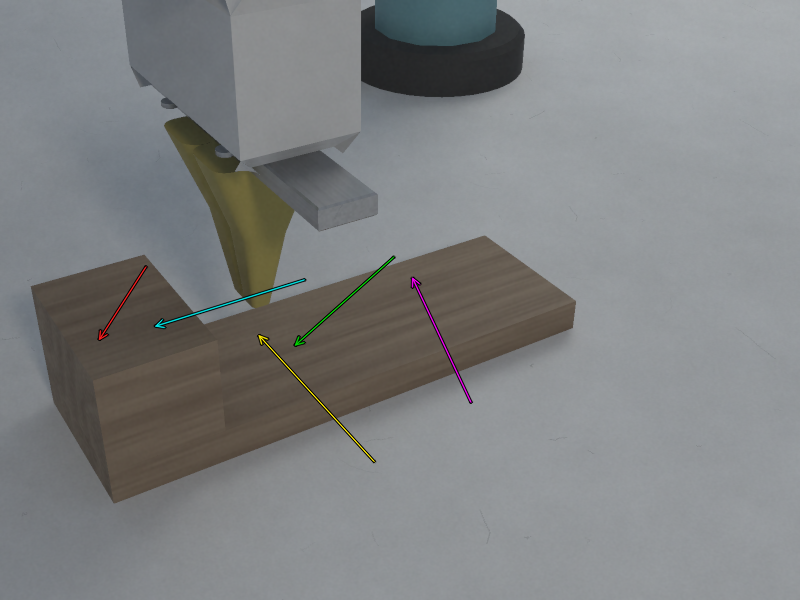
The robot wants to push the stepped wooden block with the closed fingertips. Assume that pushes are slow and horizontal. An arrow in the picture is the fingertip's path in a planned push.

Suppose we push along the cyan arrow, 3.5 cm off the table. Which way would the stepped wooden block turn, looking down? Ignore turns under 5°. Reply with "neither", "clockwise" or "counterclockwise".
neither

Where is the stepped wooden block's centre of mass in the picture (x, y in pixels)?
(258, 352)
